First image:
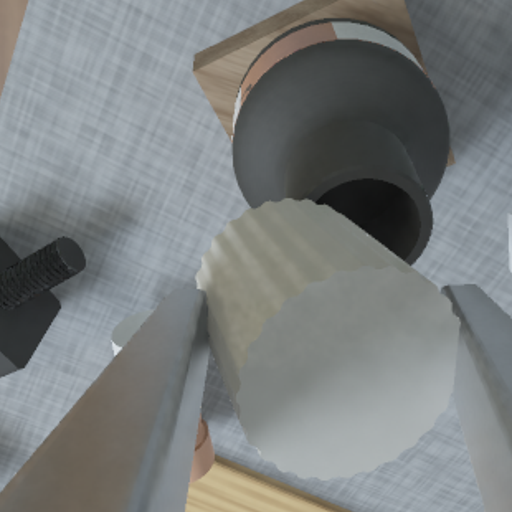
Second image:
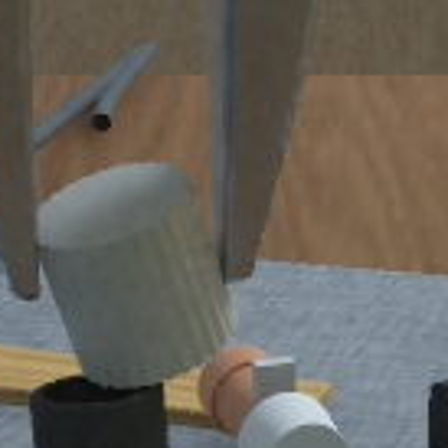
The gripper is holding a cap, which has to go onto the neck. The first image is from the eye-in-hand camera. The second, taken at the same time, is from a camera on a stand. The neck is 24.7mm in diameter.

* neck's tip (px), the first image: (361, 232)
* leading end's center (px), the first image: (285, 286)
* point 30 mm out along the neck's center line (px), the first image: (394, 355)
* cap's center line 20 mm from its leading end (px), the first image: (327, 341)
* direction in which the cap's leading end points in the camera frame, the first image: [-0.31, -0.38, 0.87]
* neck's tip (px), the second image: (96, 388)
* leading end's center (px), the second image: (159, 341)
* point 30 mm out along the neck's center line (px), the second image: (81, 229)
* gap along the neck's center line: 5.6 mm
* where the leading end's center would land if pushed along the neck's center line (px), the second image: (161, 369)
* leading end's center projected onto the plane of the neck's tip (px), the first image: (284, 267)

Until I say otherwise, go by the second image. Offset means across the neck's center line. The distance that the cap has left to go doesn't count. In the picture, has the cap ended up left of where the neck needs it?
No

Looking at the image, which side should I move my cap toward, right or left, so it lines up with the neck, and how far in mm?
Left, 12.3 mm

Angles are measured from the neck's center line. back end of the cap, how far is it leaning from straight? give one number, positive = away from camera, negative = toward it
-15.3°

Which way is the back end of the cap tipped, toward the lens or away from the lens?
Toward the lens

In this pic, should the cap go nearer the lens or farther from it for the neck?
Nearer

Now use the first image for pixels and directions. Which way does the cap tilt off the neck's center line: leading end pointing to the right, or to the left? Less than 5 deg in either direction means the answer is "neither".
left

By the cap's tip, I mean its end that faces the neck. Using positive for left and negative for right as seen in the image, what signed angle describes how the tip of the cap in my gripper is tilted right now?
16.7°
